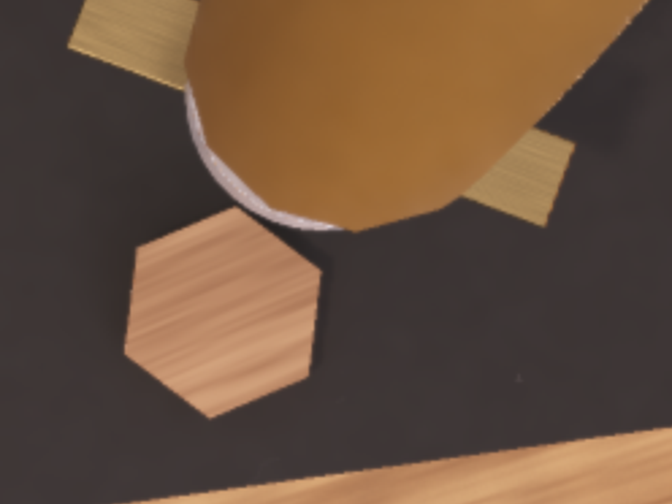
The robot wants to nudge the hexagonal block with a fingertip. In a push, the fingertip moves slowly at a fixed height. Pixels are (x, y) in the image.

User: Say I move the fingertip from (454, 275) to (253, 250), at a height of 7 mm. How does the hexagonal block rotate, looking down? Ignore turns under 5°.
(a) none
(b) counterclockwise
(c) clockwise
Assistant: b
